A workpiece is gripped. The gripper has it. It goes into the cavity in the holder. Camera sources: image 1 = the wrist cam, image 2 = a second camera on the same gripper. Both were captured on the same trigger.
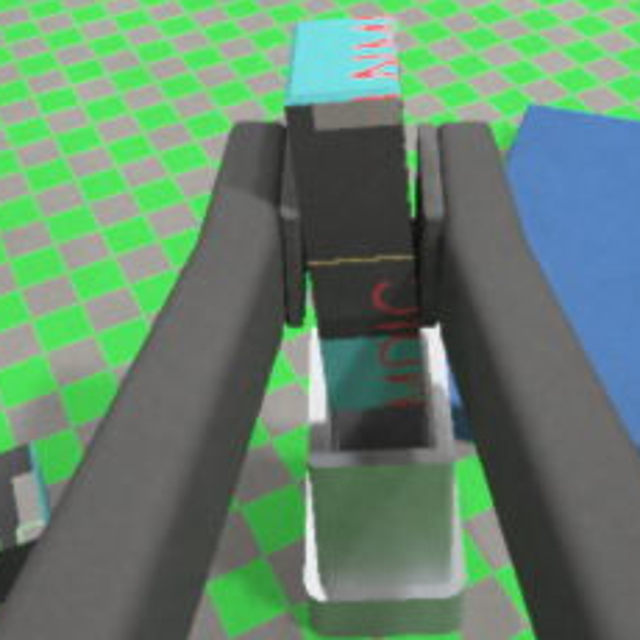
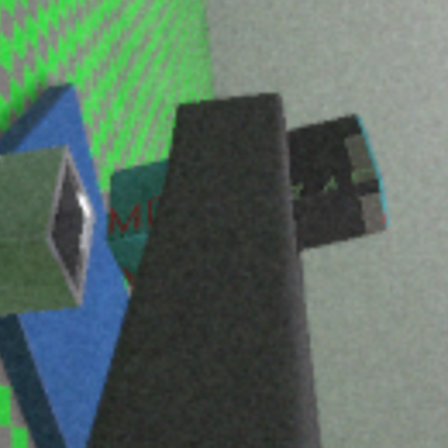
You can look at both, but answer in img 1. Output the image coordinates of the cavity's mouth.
[378, 389]
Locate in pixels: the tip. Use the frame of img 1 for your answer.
[377, 359]
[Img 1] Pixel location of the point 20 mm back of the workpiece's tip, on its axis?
[364, 244]
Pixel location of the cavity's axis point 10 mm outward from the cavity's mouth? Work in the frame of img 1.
[376, 339]
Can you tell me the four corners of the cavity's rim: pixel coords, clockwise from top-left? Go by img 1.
[331, 339], [421, 336], [430, 444], [330, 447]
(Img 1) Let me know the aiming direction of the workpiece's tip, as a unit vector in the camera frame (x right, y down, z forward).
[0.09, 0.86, 0.51]
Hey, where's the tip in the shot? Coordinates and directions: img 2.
[118, 229]
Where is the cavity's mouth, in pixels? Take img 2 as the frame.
[72, 224]
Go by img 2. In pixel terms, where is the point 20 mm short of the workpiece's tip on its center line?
[223, 205]
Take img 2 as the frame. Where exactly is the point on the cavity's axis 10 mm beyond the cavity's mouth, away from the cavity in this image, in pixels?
[123, 218]
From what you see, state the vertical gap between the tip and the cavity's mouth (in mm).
9.3
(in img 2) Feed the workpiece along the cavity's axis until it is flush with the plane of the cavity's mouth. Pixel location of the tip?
[70, 235]
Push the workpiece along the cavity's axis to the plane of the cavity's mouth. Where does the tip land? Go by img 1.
[378, 405]
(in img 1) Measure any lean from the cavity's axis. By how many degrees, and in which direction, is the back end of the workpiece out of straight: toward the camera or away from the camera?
3°, away from the camera
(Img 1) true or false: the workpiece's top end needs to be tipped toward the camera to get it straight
true
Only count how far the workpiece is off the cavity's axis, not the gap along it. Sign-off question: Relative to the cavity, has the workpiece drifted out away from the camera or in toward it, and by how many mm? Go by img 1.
In toward the camera, 2.9 mm
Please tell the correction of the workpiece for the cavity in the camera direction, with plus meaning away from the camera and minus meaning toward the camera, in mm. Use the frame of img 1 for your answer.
+2.9 mm
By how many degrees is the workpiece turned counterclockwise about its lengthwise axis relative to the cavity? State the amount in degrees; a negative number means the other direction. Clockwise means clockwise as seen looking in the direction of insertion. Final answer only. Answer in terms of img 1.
-1
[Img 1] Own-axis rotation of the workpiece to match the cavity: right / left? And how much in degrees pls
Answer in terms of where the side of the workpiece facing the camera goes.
1 deg right
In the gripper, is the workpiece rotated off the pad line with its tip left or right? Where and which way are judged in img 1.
Right
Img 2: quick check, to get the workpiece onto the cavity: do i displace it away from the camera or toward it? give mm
away from the camera, 2.2 mm
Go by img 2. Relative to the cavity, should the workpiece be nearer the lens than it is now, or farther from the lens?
Farther
